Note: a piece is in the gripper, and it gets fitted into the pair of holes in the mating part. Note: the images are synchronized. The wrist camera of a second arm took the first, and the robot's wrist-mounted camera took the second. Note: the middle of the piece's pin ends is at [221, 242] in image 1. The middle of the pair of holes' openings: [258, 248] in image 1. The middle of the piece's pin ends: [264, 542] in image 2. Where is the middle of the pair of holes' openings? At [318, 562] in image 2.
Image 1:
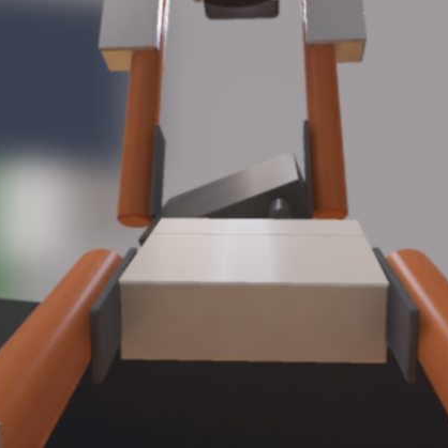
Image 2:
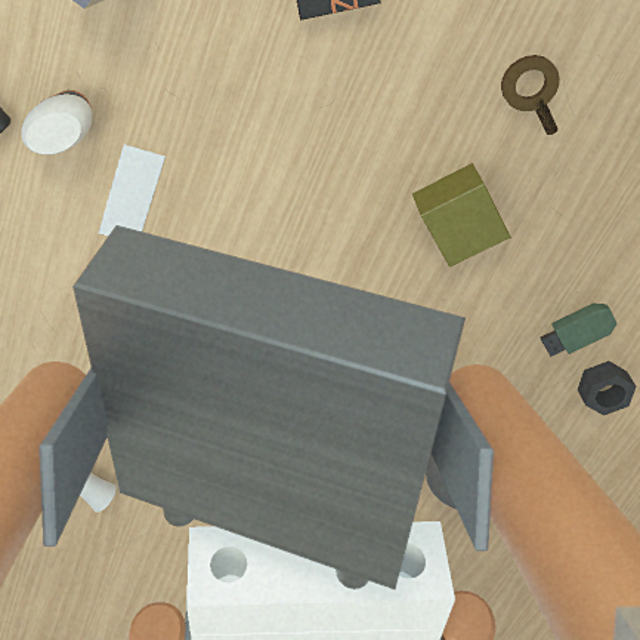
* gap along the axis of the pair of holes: 7 mm
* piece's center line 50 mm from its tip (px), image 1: [233, 201]
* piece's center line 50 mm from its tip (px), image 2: [265, 383]
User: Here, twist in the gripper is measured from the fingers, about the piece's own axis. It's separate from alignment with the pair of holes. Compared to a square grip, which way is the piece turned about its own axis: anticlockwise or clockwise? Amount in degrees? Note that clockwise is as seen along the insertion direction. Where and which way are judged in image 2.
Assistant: clockwise, 19.7°
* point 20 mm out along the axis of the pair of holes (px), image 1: [260, 227]
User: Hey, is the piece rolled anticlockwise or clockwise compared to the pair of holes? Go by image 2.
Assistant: clockwise
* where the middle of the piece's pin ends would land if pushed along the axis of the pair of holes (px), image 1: [218, 250]
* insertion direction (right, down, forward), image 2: [0.00, 0.71, 0.71]
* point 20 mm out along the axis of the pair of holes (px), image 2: [323, 511]
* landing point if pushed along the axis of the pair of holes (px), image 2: [264, 559]
